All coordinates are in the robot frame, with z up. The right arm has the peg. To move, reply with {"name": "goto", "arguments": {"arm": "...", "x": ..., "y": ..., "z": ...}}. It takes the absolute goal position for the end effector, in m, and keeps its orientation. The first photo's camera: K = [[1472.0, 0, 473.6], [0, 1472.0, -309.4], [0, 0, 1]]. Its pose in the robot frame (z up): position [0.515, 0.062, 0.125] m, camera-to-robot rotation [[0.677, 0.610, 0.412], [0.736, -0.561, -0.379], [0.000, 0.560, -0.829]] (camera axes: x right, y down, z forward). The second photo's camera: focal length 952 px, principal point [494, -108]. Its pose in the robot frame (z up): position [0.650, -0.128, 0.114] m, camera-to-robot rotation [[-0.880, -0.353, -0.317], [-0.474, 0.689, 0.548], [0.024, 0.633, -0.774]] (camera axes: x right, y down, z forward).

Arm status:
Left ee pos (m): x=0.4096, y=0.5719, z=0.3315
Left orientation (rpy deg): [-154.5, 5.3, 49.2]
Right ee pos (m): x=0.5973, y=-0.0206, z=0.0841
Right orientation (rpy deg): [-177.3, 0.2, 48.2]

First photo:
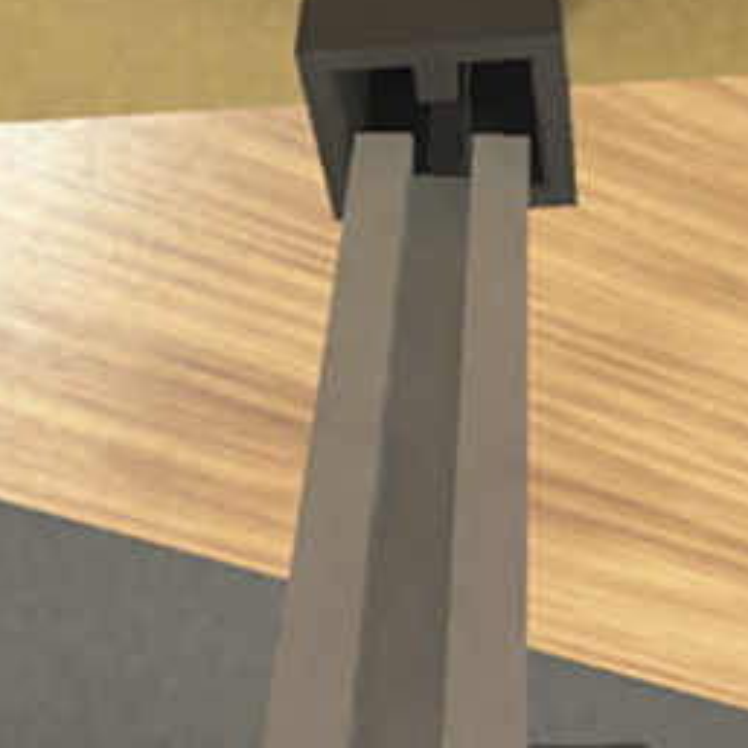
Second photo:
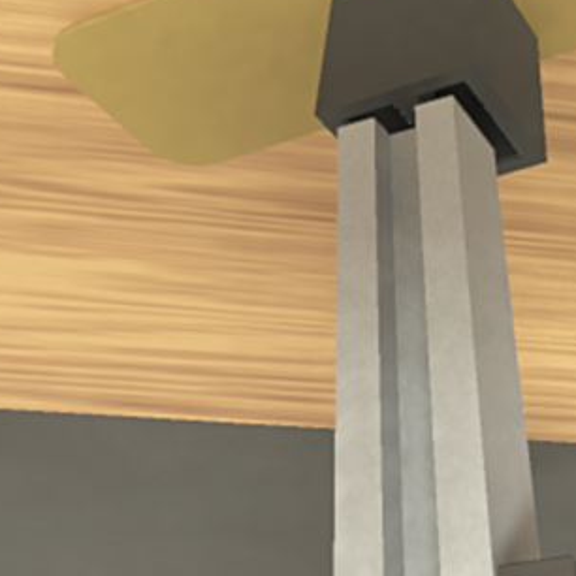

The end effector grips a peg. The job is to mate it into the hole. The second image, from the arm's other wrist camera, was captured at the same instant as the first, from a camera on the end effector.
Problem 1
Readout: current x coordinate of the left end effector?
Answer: 0.4096 m
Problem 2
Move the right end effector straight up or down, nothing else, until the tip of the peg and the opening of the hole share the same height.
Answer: {"name": "goto", "arguments": {"arm": "right", "x": 0.5973, "y": -0.0206, "z": 0.0803}}
